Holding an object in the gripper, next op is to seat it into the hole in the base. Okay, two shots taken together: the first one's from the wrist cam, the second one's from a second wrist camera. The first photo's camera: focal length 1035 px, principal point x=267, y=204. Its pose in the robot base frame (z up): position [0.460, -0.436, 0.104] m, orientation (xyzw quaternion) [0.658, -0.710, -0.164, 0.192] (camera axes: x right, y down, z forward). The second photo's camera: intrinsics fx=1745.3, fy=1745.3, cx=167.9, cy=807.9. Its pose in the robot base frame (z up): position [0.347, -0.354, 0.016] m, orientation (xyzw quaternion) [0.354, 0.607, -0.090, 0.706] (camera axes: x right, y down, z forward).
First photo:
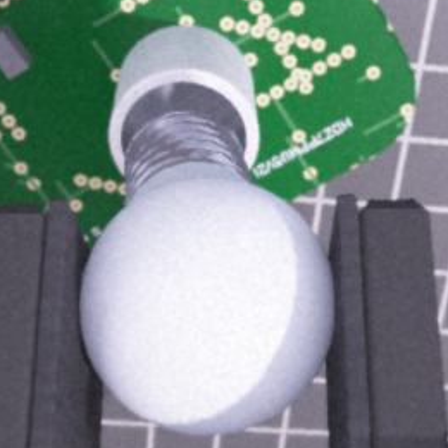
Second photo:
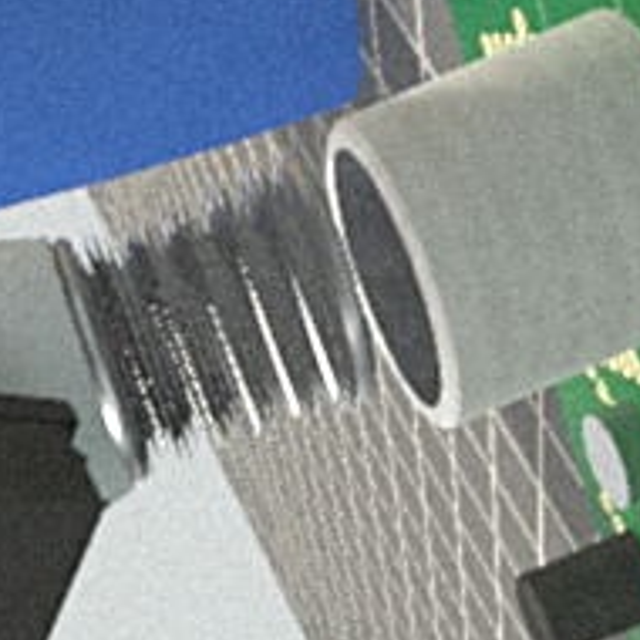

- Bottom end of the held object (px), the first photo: x=184, y=163
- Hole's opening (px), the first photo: x=184, y=140
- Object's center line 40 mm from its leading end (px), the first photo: x=222, y=382
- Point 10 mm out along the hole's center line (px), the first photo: x=182, y=180
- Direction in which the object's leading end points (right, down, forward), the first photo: [-0.15, -0.47, 0.87]
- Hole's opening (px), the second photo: x=386, y=281
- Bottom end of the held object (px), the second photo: x=338, y=275
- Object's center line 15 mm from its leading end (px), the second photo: x=74, y=371
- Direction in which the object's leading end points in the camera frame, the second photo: [0.94, -0.32, -0.07]
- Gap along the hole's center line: 2.5 mm
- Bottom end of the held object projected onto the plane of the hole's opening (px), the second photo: x=382, y=257
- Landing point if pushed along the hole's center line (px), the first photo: x=184, y=153

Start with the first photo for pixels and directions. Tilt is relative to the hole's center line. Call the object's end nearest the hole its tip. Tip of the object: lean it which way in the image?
Right

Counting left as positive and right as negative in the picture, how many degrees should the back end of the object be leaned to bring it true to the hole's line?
5.2°

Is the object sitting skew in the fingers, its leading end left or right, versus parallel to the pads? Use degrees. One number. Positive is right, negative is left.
-7.7

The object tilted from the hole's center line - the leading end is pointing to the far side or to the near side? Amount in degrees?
Far side, 0.8 deg

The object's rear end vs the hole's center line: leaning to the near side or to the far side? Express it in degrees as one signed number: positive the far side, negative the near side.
-0.8

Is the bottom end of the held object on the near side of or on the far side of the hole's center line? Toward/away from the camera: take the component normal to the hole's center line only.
Far side

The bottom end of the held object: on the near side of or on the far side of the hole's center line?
Far side
